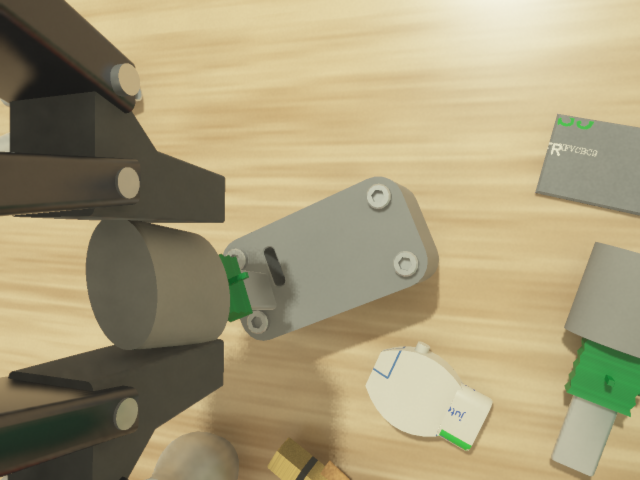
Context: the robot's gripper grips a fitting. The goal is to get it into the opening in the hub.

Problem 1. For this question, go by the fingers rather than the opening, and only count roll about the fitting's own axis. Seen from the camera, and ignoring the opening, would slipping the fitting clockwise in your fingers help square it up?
Yes

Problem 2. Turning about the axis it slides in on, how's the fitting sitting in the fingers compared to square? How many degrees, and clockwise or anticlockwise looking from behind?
24 degrees anticlockwise

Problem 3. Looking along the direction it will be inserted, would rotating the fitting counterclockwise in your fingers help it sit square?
No

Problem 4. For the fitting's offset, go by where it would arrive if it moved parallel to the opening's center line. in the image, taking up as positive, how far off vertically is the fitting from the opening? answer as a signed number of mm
-6 mm

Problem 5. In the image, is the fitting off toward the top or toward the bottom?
Bottom

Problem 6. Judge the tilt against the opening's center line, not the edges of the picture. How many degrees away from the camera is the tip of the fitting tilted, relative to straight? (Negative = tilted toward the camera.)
-2°

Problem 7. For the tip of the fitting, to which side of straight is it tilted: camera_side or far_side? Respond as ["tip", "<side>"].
["tip", "camera_side"]

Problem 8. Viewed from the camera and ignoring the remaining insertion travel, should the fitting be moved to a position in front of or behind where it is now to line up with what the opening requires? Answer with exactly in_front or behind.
in_front

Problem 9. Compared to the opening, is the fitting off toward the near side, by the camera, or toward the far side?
Toward the far side, 1 mm.

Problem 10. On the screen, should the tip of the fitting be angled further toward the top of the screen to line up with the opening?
Yes

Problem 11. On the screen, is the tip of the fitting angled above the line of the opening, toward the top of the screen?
No
